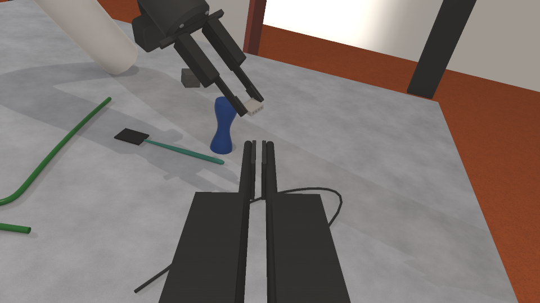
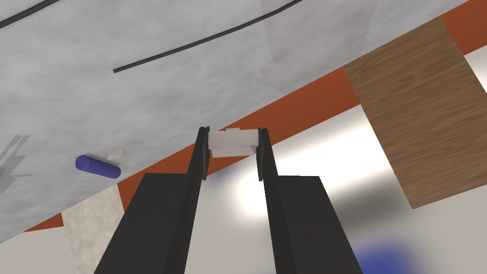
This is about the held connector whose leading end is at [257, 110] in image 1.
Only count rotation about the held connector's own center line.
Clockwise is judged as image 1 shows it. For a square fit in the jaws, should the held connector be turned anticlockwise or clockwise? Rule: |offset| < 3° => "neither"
Anticlockwise

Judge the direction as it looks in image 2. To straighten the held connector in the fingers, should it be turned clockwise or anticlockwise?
Clockwise
